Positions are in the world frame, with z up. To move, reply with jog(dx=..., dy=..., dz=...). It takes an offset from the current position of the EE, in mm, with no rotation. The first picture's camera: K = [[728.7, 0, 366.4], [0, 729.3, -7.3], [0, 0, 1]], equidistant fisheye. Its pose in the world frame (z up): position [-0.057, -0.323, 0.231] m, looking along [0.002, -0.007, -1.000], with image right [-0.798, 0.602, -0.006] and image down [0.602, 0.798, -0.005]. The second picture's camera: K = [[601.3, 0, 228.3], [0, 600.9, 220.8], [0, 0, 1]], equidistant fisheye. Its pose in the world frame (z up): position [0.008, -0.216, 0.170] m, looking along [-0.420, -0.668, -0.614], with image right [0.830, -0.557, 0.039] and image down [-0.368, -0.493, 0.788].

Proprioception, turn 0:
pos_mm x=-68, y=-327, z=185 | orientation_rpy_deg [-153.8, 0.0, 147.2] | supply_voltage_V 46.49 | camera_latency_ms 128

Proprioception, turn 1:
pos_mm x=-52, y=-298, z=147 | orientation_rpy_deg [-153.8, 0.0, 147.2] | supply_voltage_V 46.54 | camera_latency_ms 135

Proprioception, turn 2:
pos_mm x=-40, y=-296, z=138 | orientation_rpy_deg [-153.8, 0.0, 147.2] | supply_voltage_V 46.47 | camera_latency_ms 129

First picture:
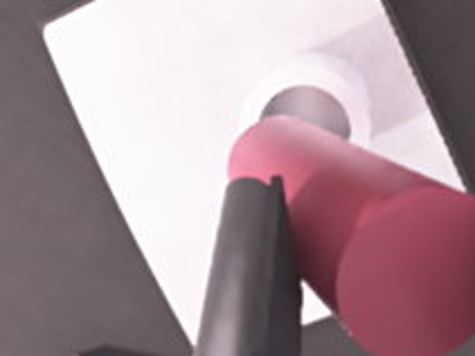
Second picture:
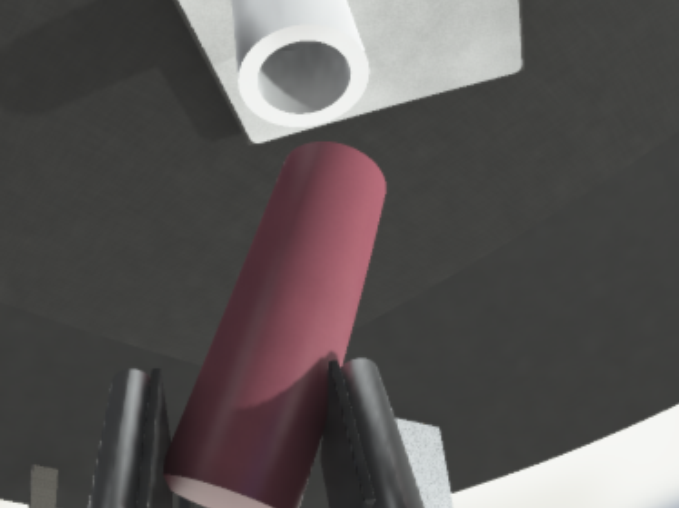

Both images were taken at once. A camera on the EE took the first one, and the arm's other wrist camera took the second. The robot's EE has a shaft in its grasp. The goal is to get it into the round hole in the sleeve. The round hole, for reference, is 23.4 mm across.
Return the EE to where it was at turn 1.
jog(dx=-12, dy=-2, dz=9)

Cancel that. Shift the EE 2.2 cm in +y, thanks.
jog(dx=0, dy=22, dz=0)
